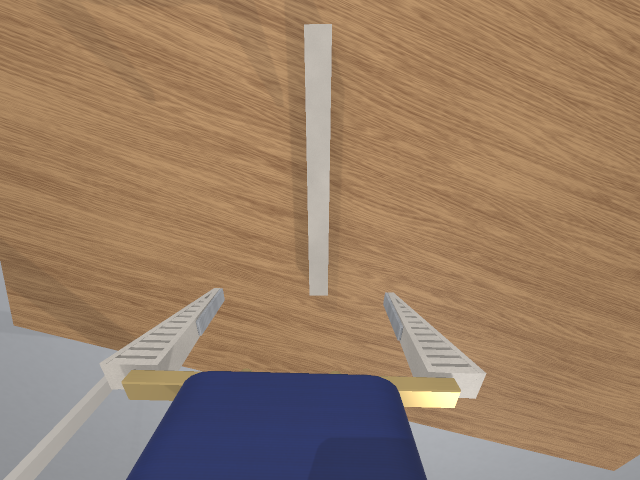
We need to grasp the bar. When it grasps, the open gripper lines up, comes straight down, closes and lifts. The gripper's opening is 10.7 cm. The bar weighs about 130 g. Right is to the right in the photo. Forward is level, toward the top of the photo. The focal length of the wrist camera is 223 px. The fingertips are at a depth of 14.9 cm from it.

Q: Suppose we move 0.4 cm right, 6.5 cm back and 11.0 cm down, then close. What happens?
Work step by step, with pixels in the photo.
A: Open fingertips: (272, 285) and (358, 287)
Their height above the table: 1.5 cm
Way in: clear.
The fingers overlap it by 1.2 cm from their tips.
Width at the pads: 2.1 cm
Once gripped, the pads press on it head-on.
Weight: about 130 g
Center of mass: (318, 186), 12.3 cm horizontally from the middle of where it's gripped
The pads can hold that.
Answer: It's held firmly, and lifts cleanly.
